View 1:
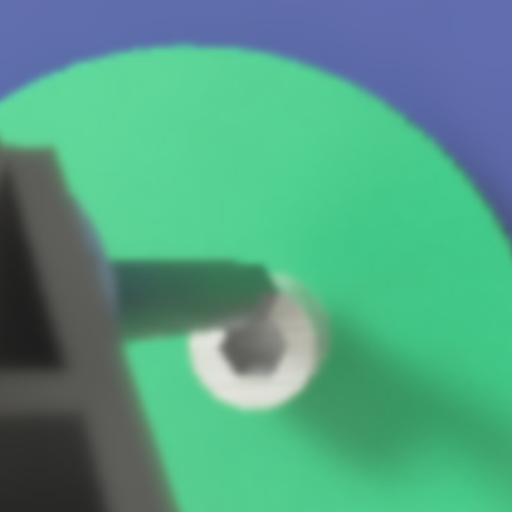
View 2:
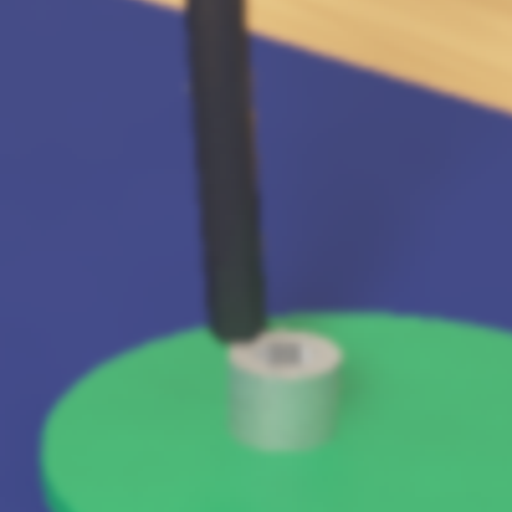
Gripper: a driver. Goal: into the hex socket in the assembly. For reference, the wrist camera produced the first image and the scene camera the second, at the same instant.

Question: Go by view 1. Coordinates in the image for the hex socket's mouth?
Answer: (253, 346)

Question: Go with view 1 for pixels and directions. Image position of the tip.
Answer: (247, 293)

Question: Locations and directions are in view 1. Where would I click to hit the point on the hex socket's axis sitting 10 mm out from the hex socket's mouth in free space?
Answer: (233, 361)

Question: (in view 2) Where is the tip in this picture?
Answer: (238, 335)

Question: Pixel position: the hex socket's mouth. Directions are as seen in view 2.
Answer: (284, 354)

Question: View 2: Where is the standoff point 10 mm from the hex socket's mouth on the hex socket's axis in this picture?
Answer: (287, 270)

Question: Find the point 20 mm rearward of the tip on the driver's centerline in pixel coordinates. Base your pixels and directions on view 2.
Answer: (227, 168)

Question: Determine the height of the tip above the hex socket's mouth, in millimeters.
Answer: 3

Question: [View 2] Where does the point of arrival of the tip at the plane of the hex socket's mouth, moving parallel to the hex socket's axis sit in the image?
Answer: (237, 361)

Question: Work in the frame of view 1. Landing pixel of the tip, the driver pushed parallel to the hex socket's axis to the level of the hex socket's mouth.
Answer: (254, 289)

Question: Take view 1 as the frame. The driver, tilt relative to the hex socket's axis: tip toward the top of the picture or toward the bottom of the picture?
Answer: Down

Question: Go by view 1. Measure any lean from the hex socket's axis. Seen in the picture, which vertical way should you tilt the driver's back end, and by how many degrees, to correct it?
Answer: Down, 6.1°

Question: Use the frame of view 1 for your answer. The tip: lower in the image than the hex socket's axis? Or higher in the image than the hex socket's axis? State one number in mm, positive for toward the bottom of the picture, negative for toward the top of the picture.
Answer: -6

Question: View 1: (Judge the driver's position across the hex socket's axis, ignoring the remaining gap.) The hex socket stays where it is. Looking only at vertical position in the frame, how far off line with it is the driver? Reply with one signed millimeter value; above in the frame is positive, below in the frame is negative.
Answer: +6 mm

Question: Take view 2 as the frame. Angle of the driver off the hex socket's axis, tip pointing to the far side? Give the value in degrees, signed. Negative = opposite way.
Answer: 3.7
